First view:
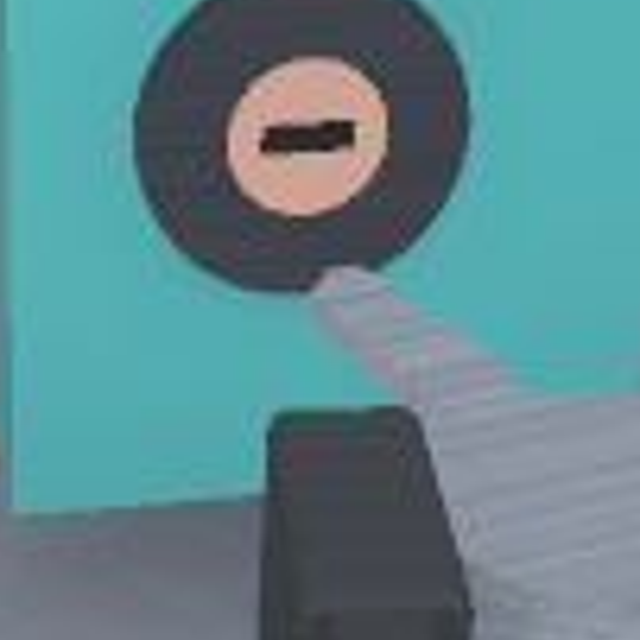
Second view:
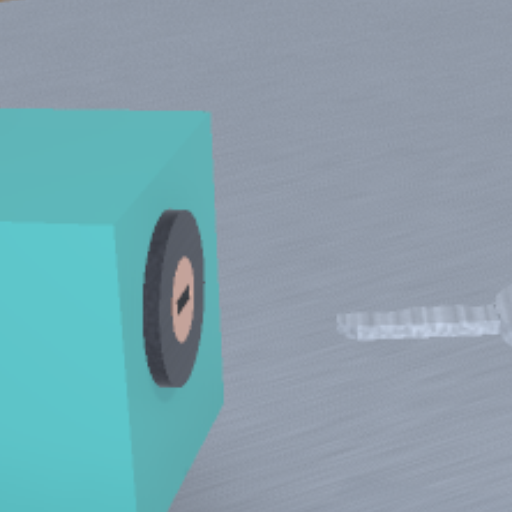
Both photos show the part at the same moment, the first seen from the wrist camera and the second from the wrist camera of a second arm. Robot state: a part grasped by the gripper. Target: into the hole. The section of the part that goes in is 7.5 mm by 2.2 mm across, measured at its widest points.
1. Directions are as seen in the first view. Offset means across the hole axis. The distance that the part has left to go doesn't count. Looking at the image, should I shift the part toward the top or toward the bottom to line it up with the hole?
Shift it toward the top of the image.
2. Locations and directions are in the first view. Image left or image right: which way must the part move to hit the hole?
Image right
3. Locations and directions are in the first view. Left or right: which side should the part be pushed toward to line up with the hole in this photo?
right
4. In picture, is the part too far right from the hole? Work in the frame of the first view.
No
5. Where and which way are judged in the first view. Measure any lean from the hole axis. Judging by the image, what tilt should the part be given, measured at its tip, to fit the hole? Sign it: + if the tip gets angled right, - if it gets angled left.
10°
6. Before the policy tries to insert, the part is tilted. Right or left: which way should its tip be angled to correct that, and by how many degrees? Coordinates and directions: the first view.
Right, 10 degrees
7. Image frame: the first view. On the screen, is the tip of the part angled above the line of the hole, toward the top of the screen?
No
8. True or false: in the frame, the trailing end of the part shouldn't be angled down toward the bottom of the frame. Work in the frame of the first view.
False
